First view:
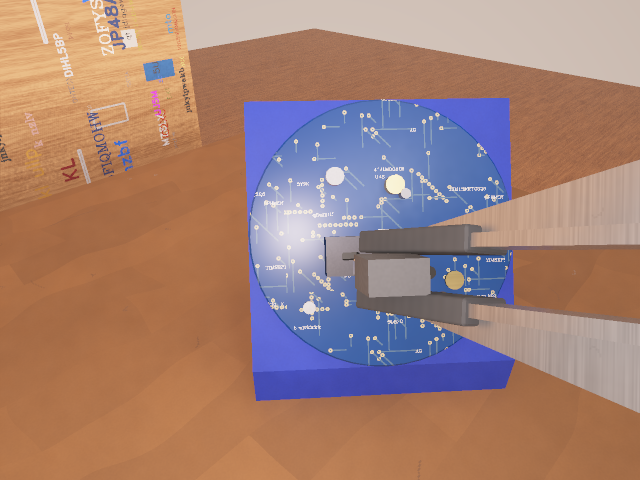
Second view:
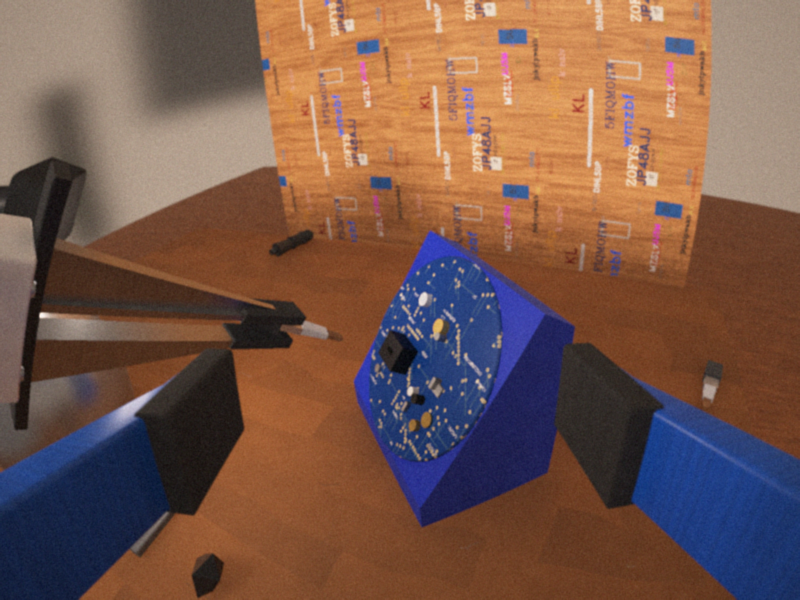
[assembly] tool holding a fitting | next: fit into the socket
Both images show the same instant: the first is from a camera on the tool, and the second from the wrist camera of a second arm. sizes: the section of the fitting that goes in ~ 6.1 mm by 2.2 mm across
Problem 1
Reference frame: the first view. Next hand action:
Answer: It's lined up and straight, so guide it straight in.
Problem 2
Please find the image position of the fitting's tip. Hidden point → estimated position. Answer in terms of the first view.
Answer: (362, 261)
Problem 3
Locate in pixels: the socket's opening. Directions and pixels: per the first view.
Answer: (351, 256)
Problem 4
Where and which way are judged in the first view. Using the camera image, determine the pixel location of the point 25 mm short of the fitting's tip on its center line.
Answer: (375, 267)
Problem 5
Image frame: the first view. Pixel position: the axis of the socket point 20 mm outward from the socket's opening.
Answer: (358, 259)
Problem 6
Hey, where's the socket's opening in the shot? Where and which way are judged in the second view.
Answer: (389, 350)
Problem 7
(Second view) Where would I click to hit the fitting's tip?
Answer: (341, 337)
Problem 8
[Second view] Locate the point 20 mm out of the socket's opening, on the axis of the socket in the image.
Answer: (358, 341)
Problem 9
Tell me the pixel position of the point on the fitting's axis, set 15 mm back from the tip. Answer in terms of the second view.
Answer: (315, 330)
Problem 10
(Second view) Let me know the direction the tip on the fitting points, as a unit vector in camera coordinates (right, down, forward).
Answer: [0.82, 0.27, 0.50]
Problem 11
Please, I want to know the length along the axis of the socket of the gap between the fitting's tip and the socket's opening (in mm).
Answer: 29.6
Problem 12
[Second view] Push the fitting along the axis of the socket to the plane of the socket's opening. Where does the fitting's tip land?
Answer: (389, 350)
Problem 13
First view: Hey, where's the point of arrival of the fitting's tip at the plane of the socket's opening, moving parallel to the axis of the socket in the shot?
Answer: (351, 256)
